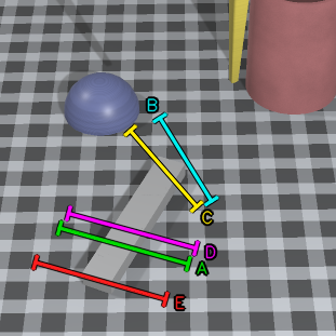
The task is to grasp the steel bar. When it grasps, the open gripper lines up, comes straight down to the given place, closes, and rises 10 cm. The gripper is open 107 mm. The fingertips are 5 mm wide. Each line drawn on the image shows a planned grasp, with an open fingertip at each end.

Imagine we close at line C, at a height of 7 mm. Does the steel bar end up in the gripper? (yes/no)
no
